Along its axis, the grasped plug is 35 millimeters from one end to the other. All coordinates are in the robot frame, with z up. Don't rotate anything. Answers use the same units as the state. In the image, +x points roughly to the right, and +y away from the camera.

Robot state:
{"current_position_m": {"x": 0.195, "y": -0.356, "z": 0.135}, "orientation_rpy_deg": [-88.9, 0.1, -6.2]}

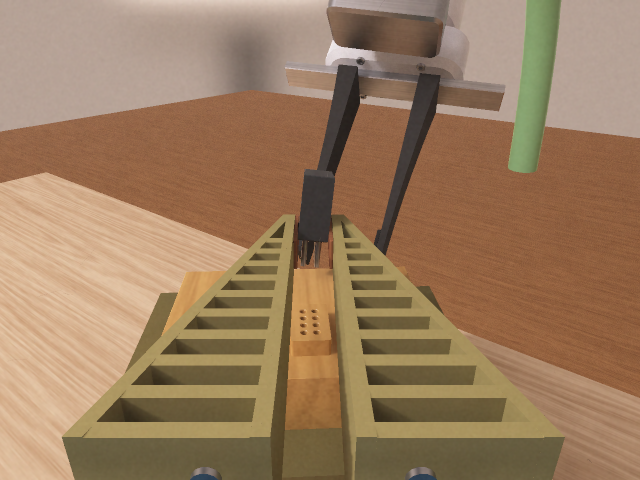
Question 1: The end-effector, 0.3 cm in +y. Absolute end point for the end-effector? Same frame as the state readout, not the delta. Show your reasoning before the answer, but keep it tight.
Now at {"x": 0.195, "y": -0.356, "z": 0.135}
Move by {"x": 0.000, "y": 0.003, "z": 0.000}
x: 0.195 + 0.000 = 0.195
y: -0.356 + 0.003 = -0.353
z: 0.135 + 0.000 = 0.135
So: {"x": 0.195, "y": -0.353, "z": 0.135}
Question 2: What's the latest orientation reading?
[-88.9, 0.1, -6.2]
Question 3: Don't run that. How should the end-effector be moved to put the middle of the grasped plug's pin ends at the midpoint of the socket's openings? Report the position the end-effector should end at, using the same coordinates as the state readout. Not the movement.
{"x": 0.195, "y": -0.356, "z": 0.106}
